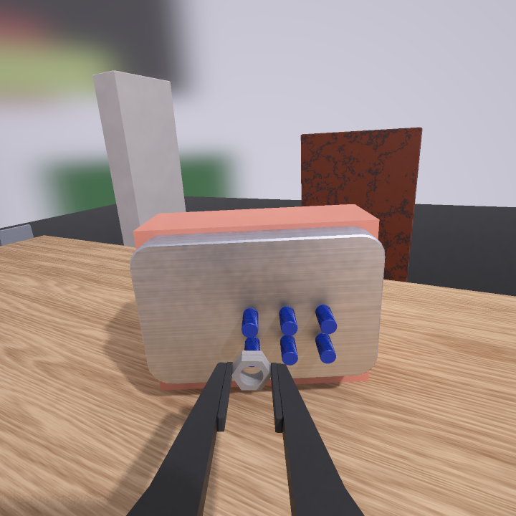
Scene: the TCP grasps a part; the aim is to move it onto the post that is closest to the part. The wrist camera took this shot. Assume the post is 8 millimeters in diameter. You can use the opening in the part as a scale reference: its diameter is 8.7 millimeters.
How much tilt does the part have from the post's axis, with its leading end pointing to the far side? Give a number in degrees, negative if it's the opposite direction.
0

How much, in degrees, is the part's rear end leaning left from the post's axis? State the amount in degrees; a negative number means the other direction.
0

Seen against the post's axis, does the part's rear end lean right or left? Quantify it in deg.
0 degrees

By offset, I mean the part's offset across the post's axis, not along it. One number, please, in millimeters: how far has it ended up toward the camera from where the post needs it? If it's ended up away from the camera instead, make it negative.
+1.5 mm

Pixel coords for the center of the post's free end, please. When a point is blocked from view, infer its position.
[249, 330]

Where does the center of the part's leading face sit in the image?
[251, 364]

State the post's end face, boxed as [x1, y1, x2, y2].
[241, 323, 258, 337]

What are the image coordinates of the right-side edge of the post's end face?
[258, 331]

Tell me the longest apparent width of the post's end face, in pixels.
16 px

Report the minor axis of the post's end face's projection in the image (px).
14 px

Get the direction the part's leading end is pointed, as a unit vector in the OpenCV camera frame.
[-0.01, -0.32, 0.95]

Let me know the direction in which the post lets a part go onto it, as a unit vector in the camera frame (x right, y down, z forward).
[-0.01, -0.32, 0.95]

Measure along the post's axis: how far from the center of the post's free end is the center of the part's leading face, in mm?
27.1 mm

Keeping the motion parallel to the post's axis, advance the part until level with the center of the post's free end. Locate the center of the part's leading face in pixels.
[252, 328]

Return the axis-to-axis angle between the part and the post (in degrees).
0 degrees
